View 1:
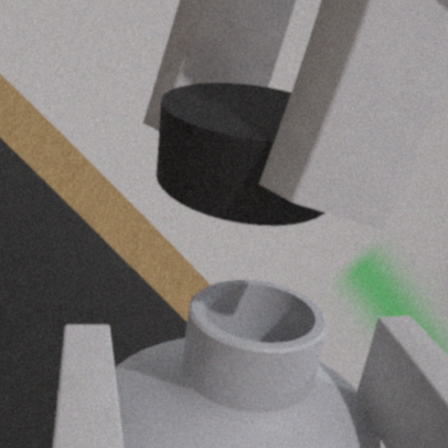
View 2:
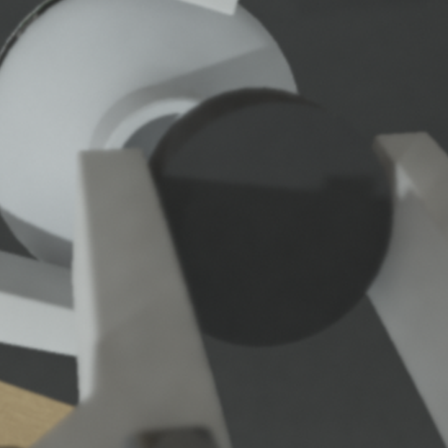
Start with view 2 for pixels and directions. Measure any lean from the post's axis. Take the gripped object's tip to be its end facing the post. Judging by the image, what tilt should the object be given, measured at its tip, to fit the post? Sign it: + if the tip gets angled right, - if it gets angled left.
-6°
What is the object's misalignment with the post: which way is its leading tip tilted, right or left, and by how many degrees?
Right, 6 degrees
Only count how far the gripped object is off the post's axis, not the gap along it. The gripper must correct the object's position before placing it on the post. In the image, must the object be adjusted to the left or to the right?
To the left
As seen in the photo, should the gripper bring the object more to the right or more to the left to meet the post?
It should bring it more to the left.
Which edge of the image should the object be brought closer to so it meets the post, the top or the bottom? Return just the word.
bottom
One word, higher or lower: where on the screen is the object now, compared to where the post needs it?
higher
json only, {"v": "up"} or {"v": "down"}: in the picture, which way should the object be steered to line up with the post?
{"v": "down"}
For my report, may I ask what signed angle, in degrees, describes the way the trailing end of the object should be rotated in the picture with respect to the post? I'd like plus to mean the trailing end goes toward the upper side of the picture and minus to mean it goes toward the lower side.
-2°
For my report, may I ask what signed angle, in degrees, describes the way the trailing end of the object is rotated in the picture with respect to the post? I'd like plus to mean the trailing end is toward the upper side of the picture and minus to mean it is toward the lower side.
+2°
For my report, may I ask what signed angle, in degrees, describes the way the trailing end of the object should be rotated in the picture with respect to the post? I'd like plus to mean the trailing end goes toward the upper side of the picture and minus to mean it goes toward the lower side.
-2°
